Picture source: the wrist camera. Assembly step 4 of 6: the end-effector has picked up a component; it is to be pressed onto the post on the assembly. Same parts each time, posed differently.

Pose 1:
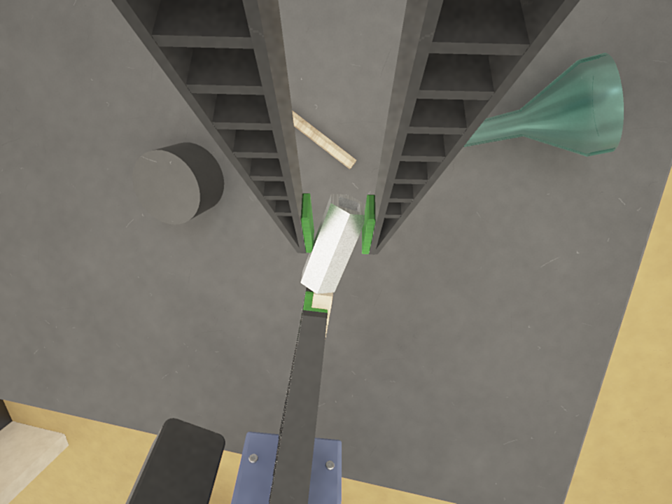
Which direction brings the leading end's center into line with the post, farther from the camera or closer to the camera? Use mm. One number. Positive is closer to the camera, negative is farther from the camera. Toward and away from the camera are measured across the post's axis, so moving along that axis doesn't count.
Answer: 0
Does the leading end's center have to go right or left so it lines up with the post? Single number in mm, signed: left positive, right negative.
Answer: -2
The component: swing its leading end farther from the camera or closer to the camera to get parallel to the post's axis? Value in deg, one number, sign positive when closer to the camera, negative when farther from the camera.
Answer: 0
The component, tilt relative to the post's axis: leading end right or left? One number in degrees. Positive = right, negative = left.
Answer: -11
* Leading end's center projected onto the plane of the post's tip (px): (316, 289)

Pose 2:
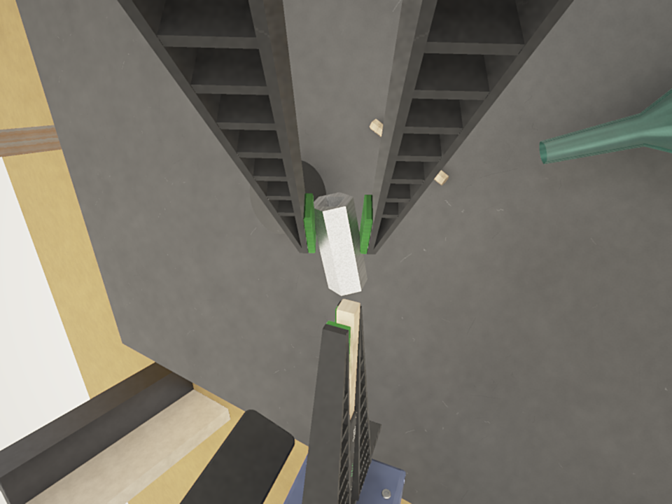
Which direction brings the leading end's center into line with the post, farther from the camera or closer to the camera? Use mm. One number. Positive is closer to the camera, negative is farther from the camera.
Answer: 5
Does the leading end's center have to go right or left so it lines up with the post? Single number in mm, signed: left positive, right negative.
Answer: 0
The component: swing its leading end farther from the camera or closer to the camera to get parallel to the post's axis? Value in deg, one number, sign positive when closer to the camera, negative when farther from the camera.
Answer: 0
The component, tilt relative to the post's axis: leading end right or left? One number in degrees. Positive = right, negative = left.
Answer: 11
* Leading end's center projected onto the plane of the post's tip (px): (347, 298)
